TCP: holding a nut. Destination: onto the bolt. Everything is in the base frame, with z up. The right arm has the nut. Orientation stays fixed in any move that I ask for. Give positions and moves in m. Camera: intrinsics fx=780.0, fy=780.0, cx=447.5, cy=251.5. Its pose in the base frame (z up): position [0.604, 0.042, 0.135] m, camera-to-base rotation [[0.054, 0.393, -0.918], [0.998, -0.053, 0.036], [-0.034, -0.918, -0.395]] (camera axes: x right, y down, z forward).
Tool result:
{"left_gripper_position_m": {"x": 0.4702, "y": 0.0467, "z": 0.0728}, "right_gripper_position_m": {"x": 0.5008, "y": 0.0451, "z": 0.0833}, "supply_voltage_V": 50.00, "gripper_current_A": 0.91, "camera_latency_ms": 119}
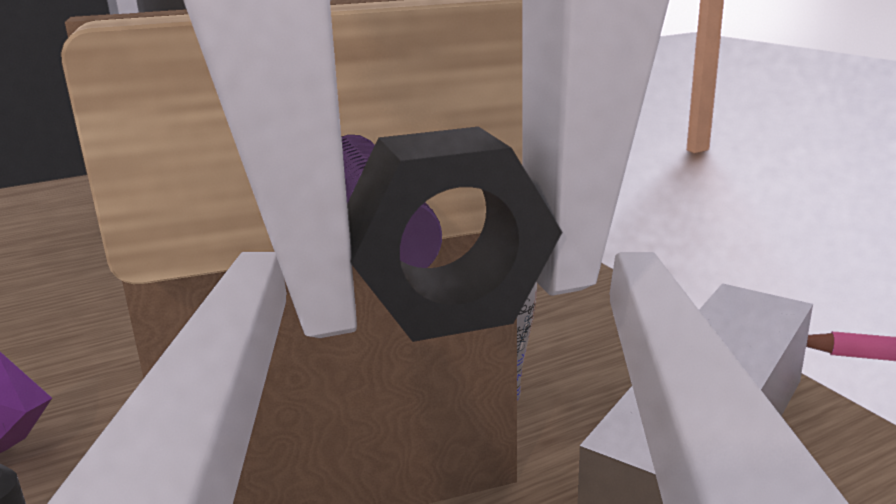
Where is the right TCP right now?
{"x": 0.5008, "y": 0.0451, "z": 0.0833}
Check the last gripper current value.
0.91 A
